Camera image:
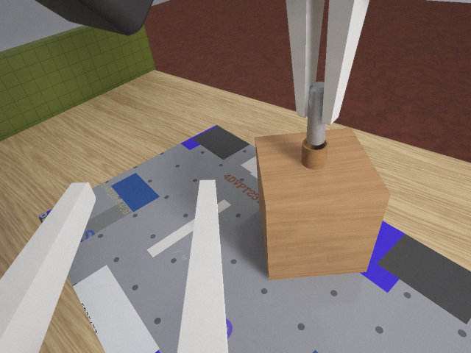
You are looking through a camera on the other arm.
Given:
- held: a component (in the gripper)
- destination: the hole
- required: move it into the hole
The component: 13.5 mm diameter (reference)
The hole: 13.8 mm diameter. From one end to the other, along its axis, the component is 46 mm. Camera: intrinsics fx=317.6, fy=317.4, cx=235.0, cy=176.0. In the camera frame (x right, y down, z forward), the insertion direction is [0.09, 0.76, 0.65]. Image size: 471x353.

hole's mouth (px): (315, 143)
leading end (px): (315, 142)
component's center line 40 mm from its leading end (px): (319, 93)
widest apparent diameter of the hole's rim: 19 px
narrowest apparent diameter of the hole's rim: 10 px
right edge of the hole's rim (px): (324, 143)
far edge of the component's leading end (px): (315, 138)
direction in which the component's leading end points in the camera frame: [0.09, 0.76, 0.65]
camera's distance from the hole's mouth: 25.0 cm
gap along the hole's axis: 1 mm
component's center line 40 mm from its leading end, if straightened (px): (319, 93)
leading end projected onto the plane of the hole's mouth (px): (315, 143)
